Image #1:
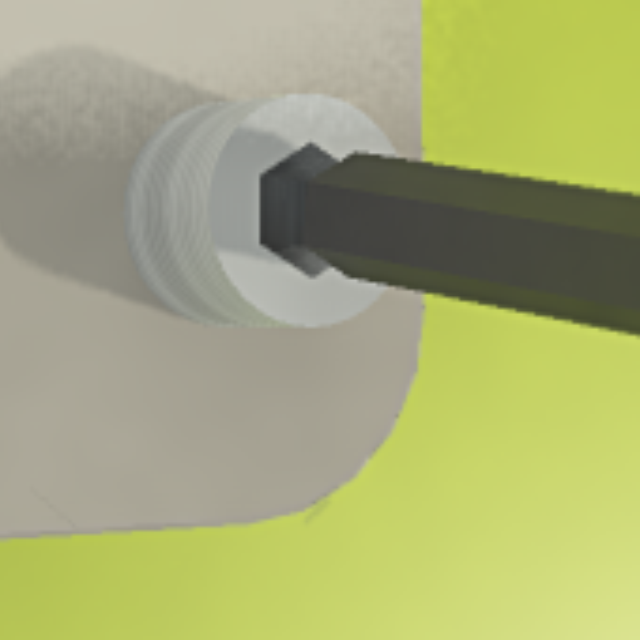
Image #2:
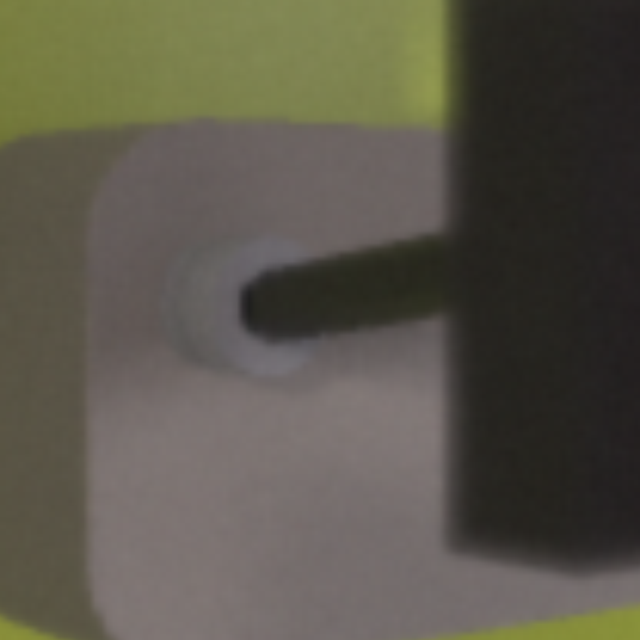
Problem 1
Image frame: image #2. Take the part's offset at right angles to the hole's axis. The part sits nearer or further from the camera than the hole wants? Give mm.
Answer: Nearer, 0.7 mm.
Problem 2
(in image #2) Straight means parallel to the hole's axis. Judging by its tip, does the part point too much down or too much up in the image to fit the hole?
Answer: down
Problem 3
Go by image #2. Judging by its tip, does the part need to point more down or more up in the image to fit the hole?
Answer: up
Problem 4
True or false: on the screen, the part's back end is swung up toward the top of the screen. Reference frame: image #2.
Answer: True
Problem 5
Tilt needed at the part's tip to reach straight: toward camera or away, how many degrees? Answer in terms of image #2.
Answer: Toward, 2°
